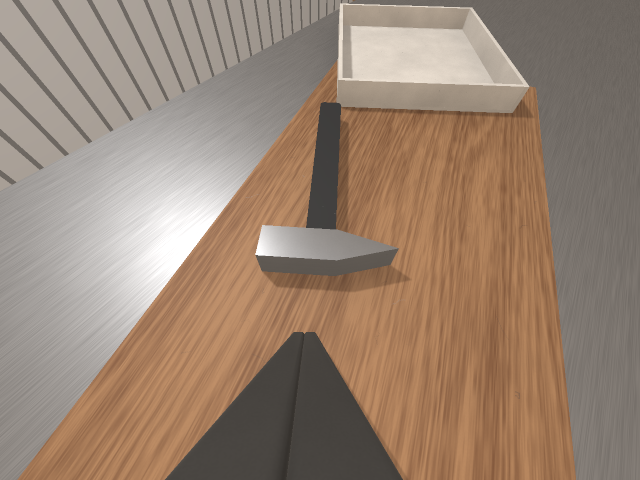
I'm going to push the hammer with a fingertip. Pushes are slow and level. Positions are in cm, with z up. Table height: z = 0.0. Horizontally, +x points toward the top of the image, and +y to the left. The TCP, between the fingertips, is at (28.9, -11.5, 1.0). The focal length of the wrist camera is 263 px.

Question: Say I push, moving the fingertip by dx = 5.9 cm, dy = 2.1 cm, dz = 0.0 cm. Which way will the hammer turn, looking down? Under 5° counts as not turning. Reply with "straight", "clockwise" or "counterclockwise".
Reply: clockwise

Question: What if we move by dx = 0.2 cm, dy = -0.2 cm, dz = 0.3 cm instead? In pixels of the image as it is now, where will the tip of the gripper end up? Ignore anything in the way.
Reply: (307, 334)
